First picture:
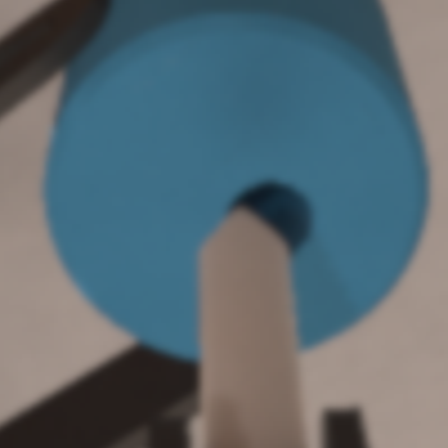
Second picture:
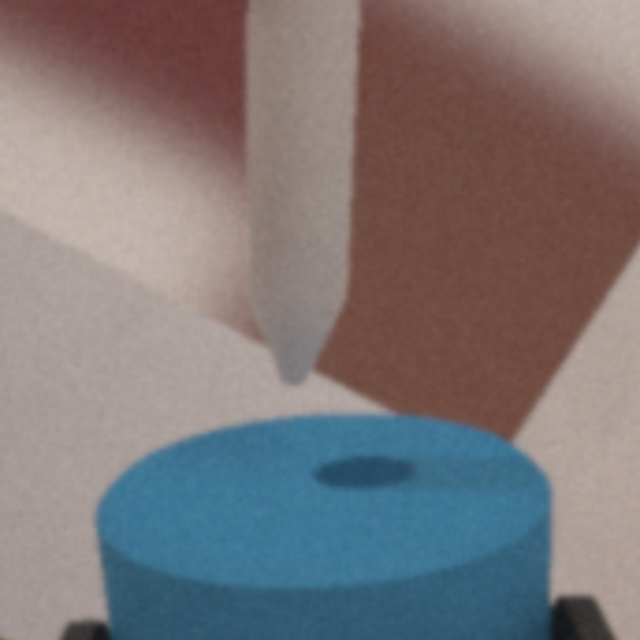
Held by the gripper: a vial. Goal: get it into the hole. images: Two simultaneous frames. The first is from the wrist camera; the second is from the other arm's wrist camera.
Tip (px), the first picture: (240, 217)
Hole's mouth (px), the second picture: (364, 469)
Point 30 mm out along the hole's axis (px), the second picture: (352, 197)
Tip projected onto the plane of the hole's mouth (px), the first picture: (239, 181)
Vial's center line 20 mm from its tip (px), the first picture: (246, 311)
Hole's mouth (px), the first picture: (270, 222)
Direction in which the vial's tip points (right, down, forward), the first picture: [-0.03, -0.61, 0.79]
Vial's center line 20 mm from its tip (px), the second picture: (298, 196)
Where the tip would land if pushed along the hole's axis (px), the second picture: (299, 471)

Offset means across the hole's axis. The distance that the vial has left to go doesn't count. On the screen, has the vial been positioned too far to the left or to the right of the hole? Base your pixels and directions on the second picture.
It has been positioned too far to the left.
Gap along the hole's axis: 10.6 mm
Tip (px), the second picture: (293, 381)
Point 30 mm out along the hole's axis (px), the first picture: (280, 339)

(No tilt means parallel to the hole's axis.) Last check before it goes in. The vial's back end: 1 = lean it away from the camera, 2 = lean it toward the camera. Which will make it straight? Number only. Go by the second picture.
1

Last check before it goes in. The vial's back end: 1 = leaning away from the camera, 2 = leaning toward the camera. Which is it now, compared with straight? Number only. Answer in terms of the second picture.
2

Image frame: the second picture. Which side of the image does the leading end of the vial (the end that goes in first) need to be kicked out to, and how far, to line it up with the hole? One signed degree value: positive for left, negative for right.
-5°

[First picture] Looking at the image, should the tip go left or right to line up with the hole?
Right

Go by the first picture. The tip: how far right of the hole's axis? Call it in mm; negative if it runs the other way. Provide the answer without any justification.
-3.8
